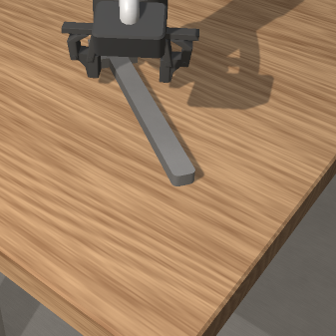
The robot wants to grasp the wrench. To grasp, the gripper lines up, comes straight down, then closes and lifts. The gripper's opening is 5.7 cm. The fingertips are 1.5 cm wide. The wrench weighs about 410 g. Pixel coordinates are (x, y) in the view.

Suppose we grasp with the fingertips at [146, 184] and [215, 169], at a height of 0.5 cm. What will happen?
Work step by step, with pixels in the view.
Way in: clear.
The fingers overlap it by 0.6 cm from their tips.
Width at the pads: 1.8 cm
Once gripped, the pads press on it head-on.
Weight: about 410 g
Center of mass: [136, 92], 11.8 cm horizontally from the middle of where it's gripped
That's more twist than the pads can resist.
Answer: It swings in the fingers, since they grip too far from its center of mass.
